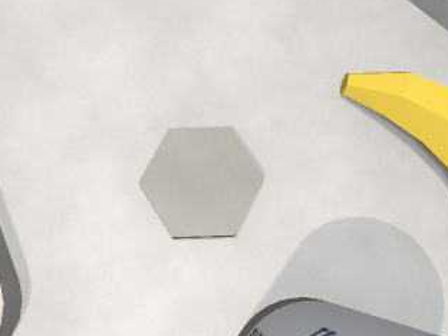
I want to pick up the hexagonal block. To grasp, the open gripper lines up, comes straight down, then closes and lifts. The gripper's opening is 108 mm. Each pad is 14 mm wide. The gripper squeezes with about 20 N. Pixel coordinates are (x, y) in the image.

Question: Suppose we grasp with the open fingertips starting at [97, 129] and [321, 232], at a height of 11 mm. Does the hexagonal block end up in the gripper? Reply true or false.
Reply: true
